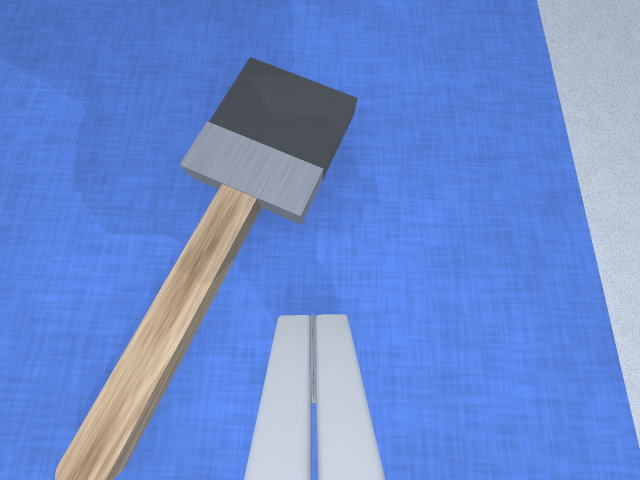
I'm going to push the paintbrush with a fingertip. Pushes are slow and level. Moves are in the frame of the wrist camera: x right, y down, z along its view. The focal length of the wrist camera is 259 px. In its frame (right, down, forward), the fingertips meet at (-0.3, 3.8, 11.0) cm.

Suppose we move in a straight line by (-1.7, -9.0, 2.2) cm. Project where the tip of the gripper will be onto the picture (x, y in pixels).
(280, 136)

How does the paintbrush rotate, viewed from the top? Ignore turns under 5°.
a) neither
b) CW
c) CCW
c

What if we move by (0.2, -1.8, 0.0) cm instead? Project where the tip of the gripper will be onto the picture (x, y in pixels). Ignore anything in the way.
(318, 284)

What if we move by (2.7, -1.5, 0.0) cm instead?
(376, 292)
